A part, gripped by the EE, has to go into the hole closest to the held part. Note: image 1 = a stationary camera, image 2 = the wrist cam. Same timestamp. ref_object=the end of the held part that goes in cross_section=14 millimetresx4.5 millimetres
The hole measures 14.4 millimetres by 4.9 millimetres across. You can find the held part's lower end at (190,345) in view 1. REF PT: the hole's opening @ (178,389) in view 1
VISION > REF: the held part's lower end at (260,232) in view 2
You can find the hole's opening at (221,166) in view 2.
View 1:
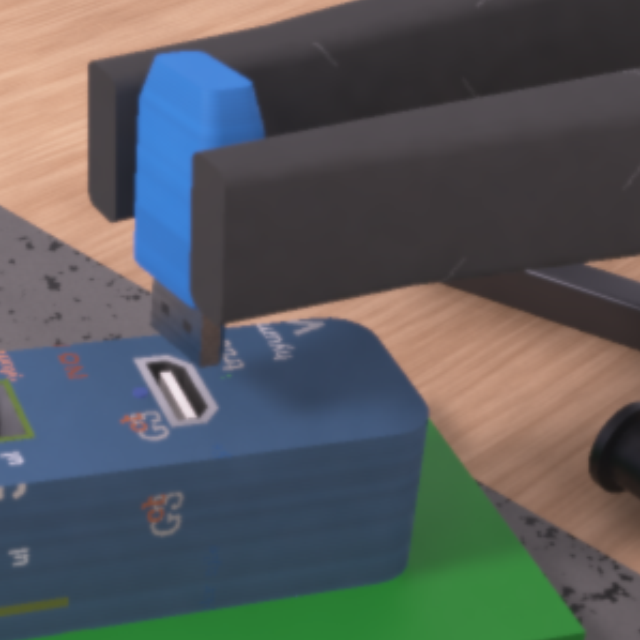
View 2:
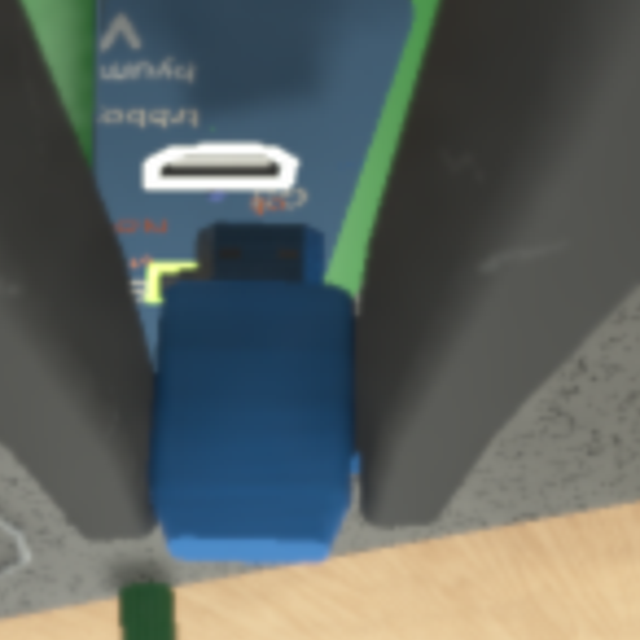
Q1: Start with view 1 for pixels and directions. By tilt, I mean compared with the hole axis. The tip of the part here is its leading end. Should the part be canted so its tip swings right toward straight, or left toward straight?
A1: Left

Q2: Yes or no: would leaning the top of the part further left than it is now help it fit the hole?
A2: no

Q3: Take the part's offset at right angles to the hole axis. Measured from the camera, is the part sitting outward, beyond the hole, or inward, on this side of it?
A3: Inward

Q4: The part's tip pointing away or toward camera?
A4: toward

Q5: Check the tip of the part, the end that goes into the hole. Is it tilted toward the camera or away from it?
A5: Toward the camera

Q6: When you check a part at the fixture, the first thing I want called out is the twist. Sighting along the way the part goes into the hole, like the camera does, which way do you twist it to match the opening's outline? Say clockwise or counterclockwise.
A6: clockwise
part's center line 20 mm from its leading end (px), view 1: (197,199)
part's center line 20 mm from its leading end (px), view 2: (254,393)
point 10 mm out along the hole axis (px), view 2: (228,239)
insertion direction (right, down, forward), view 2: [-0.09, -0.96, 0.26]
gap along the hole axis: 9 mm
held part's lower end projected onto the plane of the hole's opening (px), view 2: (253,168)
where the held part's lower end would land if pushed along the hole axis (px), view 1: (185,404)
